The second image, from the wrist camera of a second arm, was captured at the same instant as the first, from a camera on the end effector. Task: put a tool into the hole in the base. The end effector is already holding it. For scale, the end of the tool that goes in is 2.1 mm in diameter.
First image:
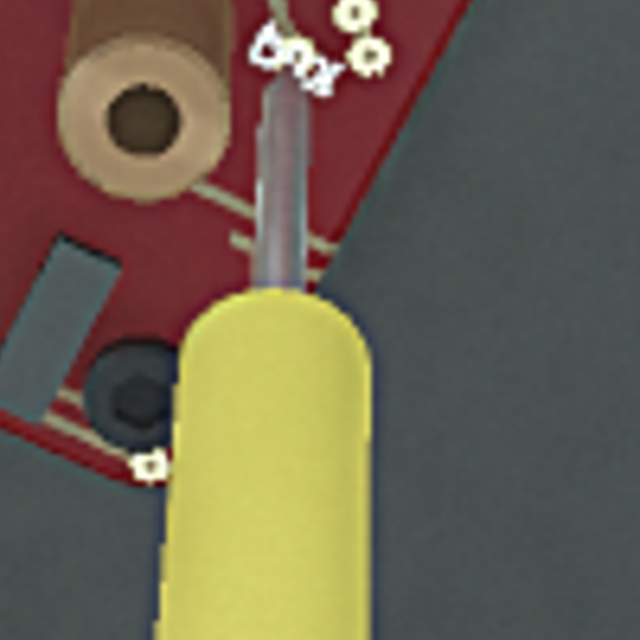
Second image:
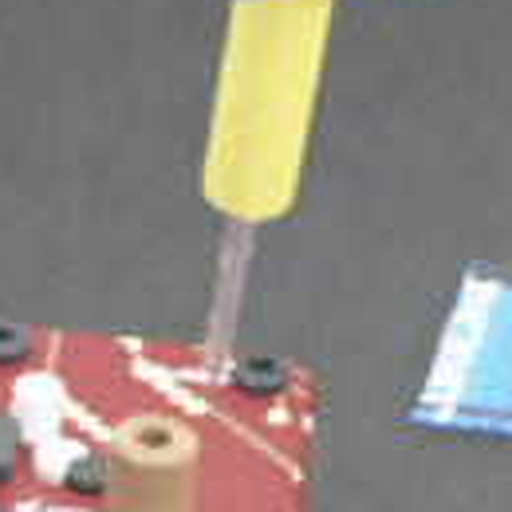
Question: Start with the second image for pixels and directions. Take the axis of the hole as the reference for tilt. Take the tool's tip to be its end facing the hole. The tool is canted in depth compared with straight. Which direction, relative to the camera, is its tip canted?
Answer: Away from the camera

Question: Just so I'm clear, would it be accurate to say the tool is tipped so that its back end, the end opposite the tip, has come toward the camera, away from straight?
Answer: Yes

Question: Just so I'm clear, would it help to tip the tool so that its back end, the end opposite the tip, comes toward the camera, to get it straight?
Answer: No

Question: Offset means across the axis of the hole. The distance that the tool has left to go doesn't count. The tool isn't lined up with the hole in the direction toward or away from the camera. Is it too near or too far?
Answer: Too far

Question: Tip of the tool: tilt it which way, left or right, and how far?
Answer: 3.4° to the right

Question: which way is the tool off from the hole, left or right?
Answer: right

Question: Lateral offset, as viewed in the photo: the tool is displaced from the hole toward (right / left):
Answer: Right

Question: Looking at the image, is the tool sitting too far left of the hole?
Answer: No
